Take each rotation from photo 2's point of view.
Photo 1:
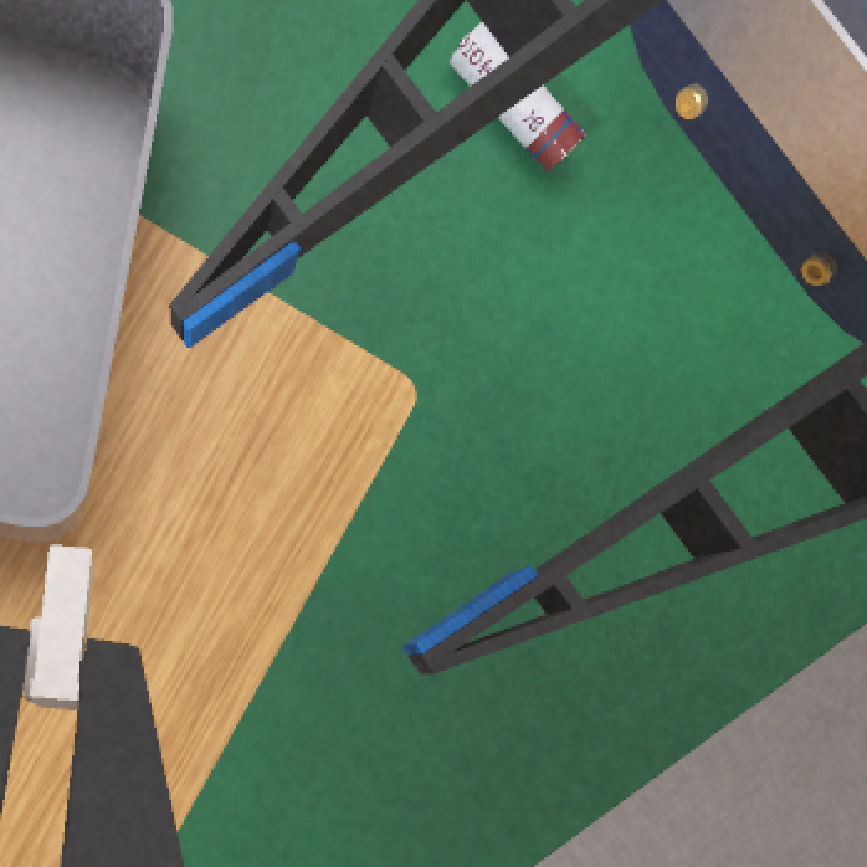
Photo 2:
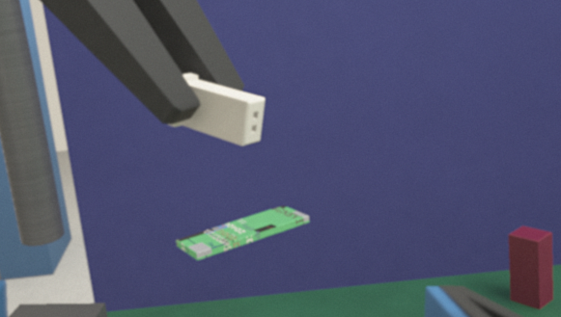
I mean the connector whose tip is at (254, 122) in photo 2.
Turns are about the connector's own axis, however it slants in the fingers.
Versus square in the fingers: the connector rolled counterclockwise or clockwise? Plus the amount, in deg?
clockwise, 5°

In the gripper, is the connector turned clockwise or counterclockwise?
clockwise

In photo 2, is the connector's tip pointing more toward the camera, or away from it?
toward
